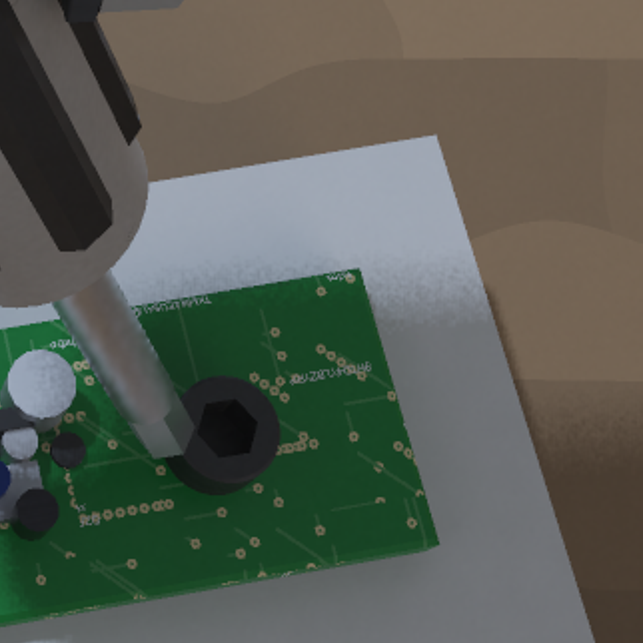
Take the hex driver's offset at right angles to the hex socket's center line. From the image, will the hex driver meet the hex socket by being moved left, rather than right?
No
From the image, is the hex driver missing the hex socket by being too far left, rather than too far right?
Yes
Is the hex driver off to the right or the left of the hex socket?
It's off to the left.
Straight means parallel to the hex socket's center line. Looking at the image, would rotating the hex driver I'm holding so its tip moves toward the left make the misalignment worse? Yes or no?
No
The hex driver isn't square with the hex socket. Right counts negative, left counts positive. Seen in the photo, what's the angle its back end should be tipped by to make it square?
-20.6°
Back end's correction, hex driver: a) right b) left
a
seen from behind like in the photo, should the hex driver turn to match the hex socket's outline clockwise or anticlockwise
anticlockwise
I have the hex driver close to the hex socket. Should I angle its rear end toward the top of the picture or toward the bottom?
Bottom
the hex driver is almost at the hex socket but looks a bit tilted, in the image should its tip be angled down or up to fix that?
its tip should be angled up.
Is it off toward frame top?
No
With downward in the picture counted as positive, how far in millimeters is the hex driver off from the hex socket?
+1.3 mm
